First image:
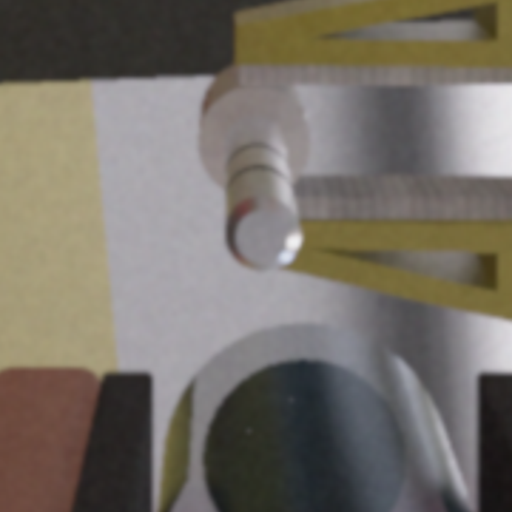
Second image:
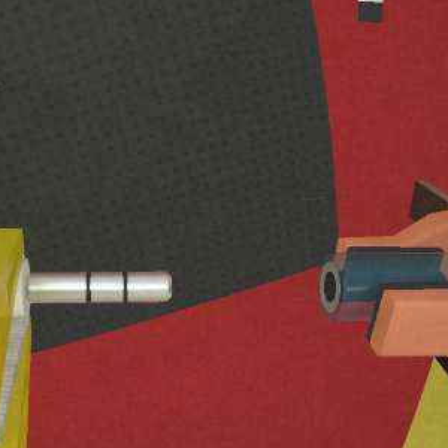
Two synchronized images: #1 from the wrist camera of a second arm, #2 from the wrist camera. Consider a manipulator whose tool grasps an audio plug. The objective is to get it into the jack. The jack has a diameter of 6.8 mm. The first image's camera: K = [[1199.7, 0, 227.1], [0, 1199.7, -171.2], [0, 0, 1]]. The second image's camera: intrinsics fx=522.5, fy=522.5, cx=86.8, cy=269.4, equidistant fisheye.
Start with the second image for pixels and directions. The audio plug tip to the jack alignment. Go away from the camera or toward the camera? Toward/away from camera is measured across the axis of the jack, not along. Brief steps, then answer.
The second image: tip at x=170, y=286, jack at x=329, y=287
The first image: tip at x=262, y=237, jack at x=304, y=461
Let g be the gap along the axis, d the offset away from the second image's camera, and s the offset downward in the second image
s ≈ -0.7 mm
In the second image it looks 32.6 mm out along the axis: 0.91 g + 0.41 d = 32.6
In the first image it looks -1.2 mm across the axis (right is positive): -0.8 d + 0.59 s = -1.2
Solving: g = 35.4 mm, d = 1.0 mm
=> toward
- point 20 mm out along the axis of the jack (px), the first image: x=285, y=310
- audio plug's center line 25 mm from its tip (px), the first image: x=255, y=155
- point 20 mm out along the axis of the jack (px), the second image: x=243, y=288
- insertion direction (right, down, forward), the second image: [1.00, -0.01, -0.04]
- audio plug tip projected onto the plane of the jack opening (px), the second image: x=328, y=284
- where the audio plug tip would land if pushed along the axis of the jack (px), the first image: x=281, y=462
